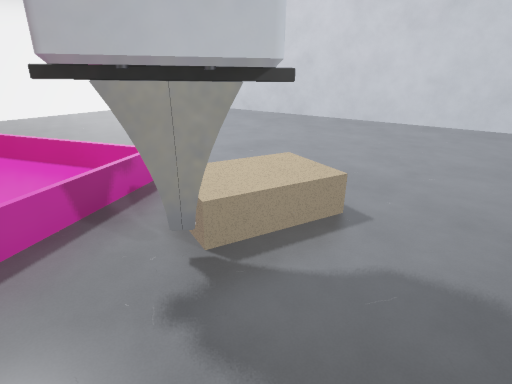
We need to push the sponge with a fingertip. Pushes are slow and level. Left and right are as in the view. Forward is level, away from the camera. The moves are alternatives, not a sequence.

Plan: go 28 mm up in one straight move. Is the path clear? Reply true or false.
true

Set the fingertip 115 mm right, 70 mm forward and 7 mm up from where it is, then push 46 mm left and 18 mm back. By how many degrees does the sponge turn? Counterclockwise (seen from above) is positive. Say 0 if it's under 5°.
-13

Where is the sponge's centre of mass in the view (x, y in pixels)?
(255, 190)

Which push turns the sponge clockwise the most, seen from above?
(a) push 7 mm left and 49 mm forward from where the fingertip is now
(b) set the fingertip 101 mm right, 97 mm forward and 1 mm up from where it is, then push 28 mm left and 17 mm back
(a)

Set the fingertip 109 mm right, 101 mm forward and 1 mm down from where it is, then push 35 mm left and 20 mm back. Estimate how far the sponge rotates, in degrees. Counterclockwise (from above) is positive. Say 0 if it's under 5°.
0

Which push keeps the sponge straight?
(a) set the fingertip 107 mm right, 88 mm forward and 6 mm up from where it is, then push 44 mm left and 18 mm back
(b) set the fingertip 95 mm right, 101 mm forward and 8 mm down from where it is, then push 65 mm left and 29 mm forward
(a)

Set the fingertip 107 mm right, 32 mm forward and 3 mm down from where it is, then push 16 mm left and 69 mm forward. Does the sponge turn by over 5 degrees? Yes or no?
Yes

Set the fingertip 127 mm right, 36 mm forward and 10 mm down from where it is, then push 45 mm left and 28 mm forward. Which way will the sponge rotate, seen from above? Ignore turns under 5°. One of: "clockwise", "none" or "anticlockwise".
anticlockwise

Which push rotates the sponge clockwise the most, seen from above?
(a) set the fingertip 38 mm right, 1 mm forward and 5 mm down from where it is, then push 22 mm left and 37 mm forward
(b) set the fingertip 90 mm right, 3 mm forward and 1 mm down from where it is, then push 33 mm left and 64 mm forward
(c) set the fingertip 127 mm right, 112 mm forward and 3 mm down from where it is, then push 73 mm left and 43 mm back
(a)
